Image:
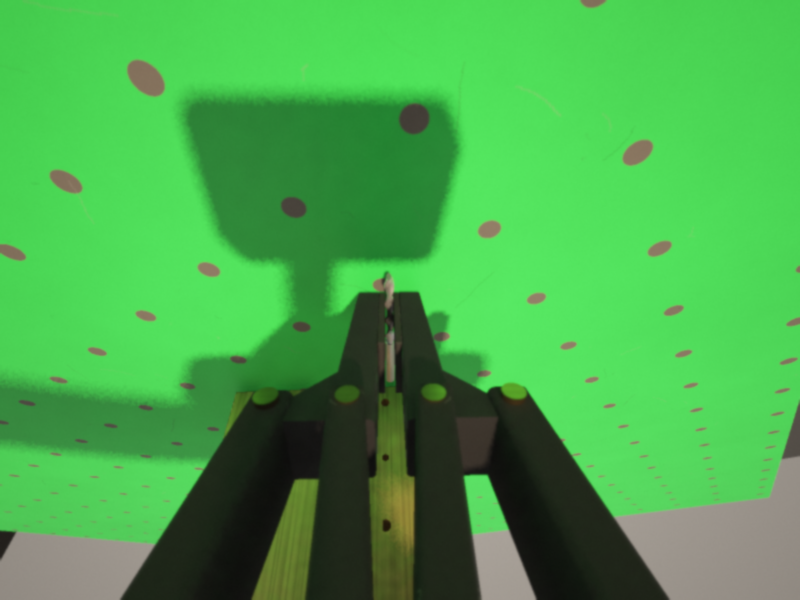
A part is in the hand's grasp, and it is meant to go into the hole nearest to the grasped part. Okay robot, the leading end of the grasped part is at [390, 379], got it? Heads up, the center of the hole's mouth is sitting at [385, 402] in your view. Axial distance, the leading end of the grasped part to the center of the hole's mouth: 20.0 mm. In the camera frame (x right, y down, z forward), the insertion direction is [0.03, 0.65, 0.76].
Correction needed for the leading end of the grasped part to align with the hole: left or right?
Left

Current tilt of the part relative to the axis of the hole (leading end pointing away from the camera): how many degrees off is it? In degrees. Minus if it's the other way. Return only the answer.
-4

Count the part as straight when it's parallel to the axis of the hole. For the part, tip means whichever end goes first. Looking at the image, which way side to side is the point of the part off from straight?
Left

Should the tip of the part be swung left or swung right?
It should be swung right.

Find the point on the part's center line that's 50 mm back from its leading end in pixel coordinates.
[388, 286]

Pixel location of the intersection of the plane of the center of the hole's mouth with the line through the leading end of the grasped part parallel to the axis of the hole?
[392, 401]

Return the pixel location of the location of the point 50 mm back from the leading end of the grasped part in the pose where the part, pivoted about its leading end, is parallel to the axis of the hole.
[383, 294]
